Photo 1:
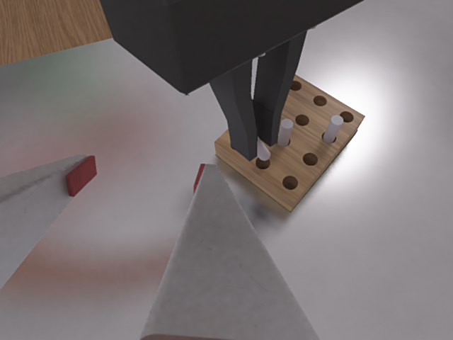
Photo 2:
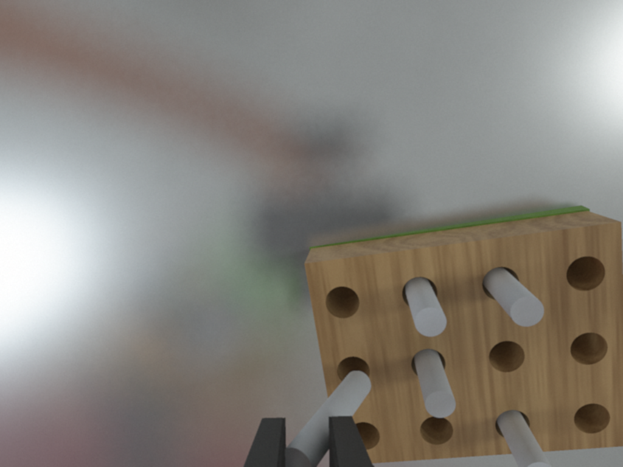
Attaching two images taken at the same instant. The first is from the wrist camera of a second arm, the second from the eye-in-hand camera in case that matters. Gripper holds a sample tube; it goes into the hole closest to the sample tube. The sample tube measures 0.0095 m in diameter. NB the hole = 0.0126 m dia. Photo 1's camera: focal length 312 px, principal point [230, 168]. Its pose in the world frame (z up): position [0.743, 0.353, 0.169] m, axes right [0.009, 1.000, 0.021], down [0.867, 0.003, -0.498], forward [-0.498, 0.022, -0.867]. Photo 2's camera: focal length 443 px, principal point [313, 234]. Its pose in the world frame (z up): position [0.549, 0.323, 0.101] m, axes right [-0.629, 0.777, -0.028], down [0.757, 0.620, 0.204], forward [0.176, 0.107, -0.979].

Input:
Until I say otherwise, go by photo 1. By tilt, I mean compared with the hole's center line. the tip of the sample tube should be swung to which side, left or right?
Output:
left
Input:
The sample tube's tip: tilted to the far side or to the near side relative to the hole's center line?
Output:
far side
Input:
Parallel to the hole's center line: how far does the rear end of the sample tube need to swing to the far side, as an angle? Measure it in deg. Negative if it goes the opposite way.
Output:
16.4
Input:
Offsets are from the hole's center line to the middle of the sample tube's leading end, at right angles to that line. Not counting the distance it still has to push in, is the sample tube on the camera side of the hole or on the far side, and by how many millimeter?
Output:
On the far side, 2.4 mm.
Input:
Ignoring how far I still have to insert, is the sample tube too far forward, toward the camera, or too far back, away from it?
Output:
It's too far back.
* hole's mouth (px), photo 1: [262, 162]
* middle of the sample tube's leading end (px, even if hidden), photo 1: [264, 155]
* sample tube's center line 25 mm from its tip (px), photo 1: [257, 146]
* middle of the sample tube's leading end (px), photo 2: [359, 381]
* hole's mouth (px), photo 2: [353, 371]
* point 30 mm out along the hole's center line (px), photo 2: [351, 420]
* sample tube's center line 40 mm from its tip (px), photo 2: [307, 449]
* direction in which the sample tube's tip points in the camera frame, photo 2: [0.46, -0.19, 0.87]
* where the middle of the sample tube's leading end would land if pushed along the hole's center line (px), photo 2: [359, 369]
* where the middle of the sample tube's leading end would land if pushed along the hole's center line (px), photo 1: [264, 160]
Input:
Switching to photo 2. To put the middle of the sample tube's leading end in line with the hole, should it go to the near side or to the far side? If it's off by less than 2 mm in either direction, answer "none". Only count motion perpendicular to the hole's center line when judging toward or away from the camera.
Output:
none
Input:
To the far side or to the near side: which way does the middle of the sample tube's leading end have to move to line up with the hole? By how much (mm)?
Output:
far side, 0.9 mm
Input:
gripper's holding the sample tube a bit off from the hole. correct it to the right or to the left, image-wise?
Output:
to the left
